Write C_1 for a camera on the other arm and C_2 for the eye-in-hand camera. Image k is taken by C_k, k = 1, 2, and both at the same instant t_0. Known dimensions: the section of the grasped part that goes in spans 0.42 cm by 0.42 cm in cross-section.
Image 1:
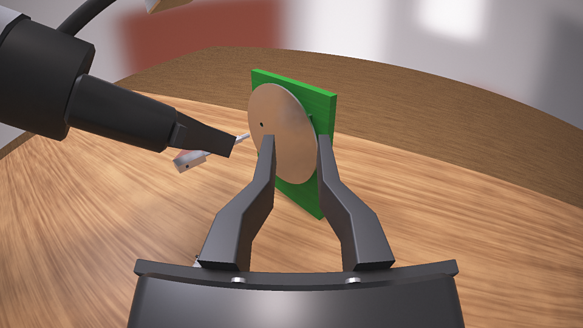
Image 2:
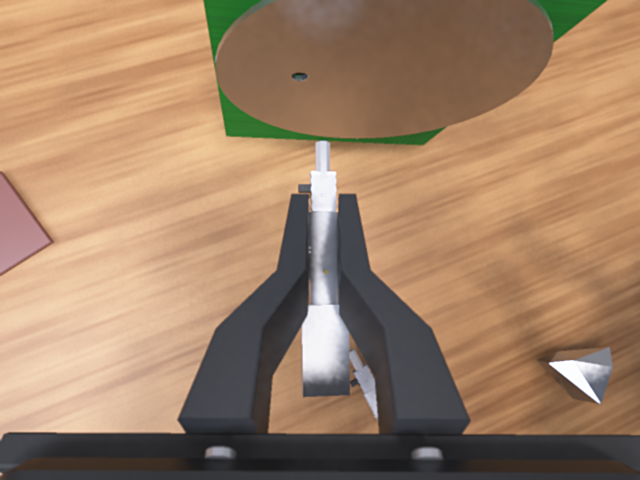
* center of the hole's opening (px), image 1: (261, 124)
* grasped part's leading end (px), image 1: (248, 134)
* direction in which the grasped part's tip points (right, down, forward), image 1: [0.73, -0.40, 0.55]
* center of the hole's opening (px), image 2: (299, 76)
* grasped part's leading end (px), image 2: (322, 143)
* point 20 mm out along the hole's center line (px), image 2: (300, 141)
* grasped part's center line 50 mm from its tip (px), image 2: (324, 312)
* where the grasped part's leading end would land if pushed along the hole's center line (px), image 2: (321, 79)
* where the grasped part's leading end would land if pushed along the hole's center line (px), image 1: (265, 127)

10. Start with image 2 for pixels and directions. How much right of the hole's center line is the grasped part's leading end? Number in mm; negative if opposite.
7

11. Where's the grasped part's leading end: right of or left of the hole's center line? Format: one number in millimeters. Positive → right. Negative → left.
7

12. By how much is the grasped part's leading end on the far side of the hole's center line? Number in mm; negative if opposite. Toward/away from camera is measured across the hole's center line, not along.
2

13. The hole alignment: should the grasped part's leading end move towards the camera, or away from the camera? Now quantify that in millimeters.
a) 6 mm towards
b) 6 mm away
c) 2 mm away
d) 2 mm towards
d

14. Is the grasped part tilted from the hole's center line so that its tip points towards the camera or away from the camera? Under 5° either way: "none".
none

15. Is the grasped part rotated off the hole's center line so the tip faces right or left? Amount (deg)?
0°
